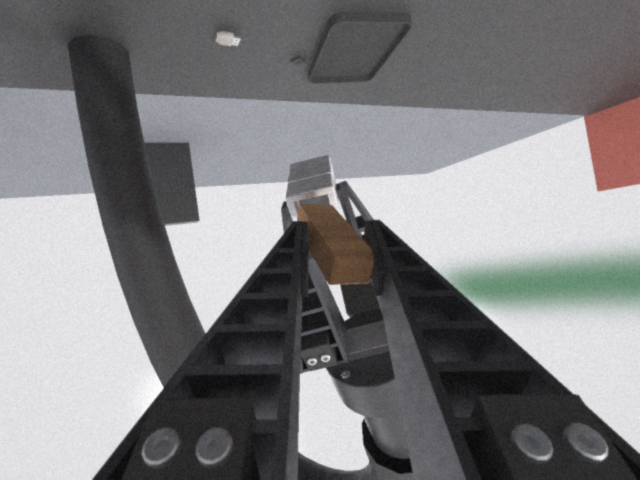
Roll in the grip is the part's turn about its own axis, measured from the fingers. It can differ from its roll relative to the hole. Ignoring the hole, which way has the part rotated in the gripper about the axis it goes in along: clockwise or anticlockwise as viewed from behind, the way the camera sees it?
clockwise

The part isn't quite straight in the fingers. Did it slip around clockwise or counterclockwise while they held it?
It slipped around clockwise, 10 degrees.

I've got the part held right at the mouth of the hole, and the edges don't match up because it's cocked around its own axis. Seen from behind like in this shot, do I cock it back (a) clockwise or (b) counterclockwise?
b

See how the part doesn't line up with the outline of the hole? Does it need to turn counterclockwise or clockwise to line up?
counterclockwise

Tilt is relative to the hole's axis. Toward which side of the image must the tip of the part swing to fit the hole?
Right

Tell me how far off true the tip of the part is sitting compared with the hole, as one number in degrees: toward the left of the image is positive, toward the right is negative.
17°

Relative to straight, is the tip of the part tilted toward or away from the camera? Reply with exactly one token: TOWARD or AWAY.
AWAY

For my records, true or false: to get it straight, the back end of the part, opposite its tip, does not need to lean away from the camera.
False
